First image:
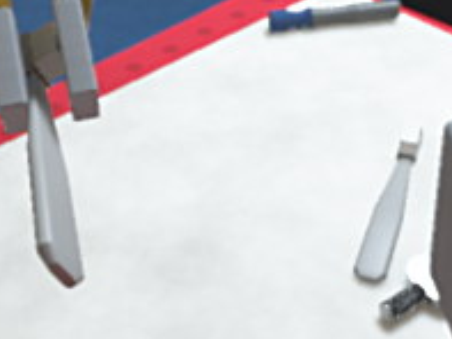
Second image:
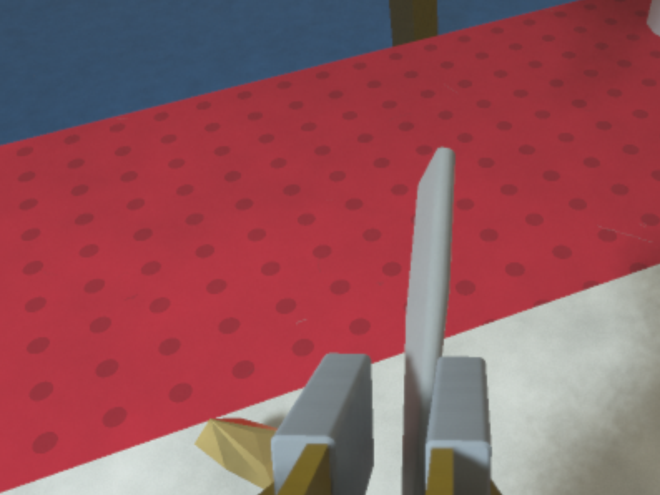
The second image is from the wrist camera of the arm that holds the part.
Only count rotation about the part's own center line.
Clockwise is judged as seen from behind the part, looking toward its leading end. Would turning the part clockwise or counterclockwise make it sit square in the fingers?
Counterclockwise
